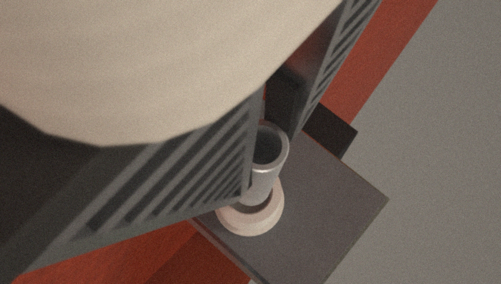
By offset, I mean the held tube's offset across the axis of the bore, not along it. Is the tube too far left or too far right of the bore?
right
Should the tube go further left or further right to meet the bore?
left
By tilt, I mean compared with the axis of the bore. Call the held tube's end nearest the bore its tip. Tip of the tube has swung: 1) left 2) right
1
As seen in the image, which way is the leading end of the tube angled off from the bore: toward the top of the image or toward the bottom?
top
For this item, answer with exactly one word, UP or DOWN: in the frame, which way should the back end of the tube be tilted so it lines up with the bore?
UP
